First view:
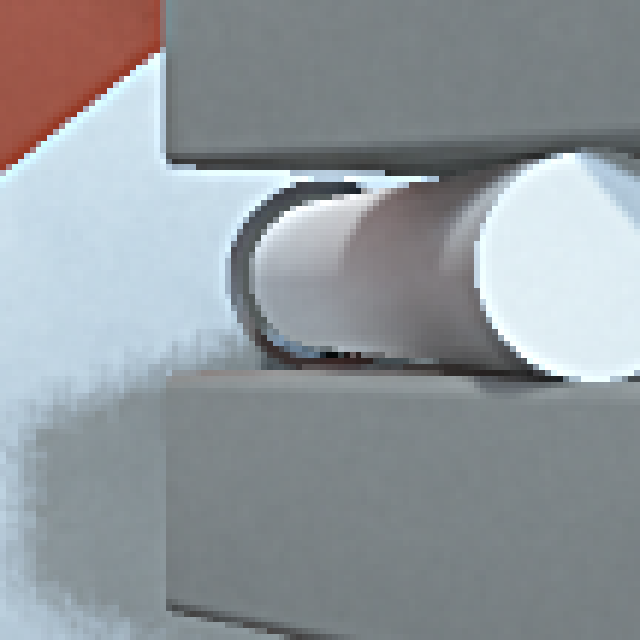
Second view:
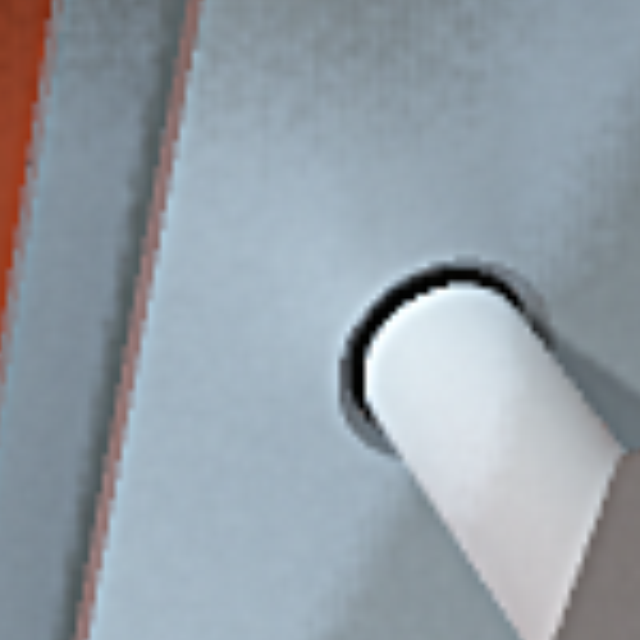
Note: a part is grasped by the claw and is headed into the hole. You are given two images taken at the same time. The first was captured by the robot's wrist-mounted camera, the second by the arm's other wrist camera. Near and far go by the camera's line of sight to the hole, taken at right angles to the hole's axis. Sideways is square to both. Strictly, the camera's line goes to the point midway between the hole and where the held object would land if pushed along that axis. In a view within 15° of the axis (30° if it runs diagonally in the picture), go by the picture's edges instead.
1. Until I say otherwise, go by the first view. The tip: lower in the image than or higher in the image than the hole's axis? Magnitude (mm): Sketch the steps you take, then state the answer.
Tip at (326, 274), hole at (326, 276)
Gap along the axis ≈ 0.2 mm
Pushed straight in, it lands at (326, 274)
Its miss has a component of 1.4 px up in the image
Scale that way ≈ 21.15 px/mm
Offset = 1.4 / 21.15 = 0.1 mm
=> 0.1 mm higher
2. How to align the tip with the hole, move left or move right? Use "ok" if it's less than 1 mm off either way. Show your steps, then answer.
Tip at (326, 274), hole at (326, 276)
Gap along the axis ≈ 0.2 mm
Pushed straight in, it lands at (326, 274)
Its miss has a component of 0.0 px right
Scale that way ≈ 21.63 px/mm
Offset = 0.0 / 21.63 = 0.0 mm
=> ok
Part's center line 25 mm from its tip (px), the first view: (422, 271)
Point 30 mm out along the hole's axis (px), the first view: (445, 272)
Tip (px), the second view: (445, 363)
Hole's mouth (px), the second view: (445, 363)
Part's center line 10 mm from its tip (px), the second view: (532, 486)
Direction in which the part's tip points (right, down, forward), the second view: [-0.21, -0.61, 0.76]
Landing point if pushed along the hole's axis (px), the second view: (444, 362)
